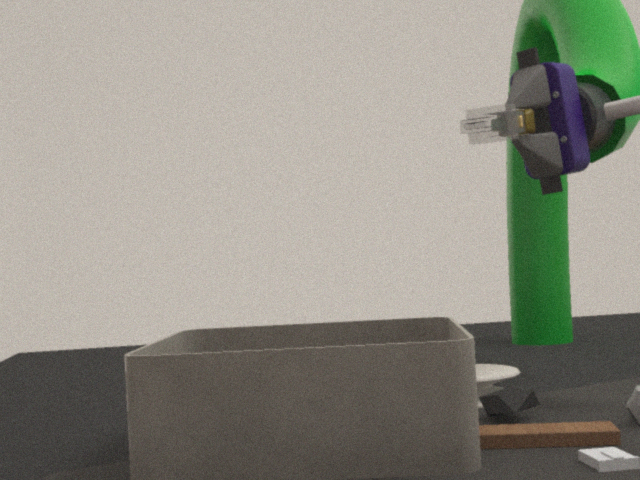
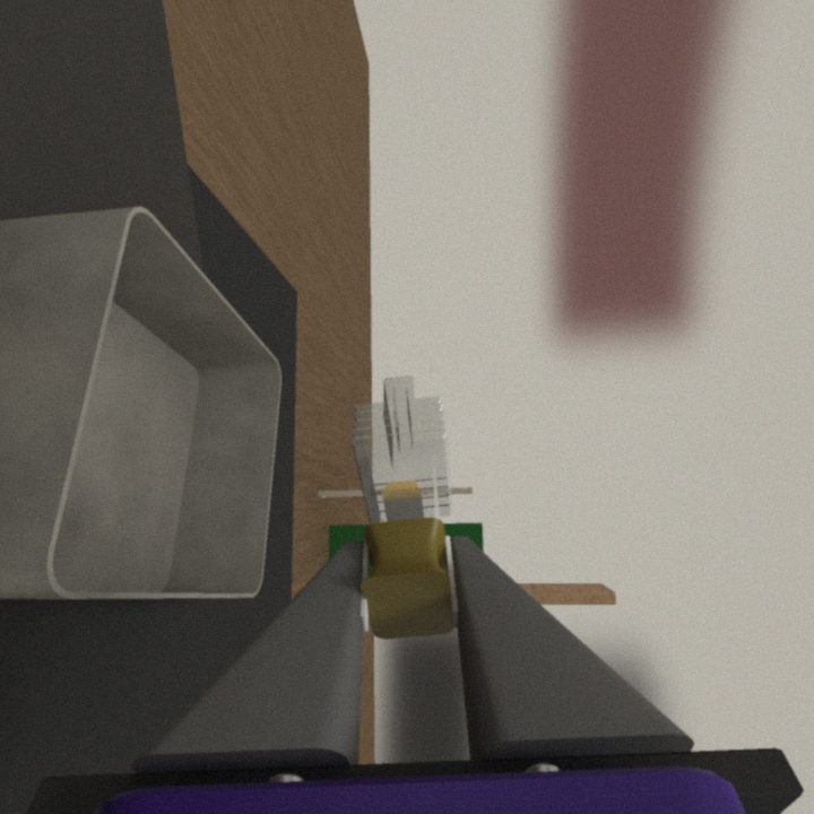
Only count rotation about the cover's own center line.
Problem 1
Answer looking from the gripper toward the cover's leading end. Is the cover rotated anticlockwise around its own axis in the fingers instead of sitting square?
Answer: Yes
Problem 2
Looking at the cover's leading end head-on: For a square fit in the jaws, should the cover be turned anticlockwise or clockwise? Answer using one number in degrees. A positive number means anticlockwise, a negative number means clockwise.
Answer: 5.0
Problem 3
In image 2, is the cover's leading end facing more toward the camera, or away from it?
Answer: Away
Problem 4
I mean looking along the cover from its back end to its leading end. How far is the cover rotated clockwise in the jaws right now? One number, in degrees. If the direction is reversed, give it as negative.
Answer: -5.0
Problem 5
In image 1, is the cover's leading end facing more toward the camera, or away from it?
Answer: Toward
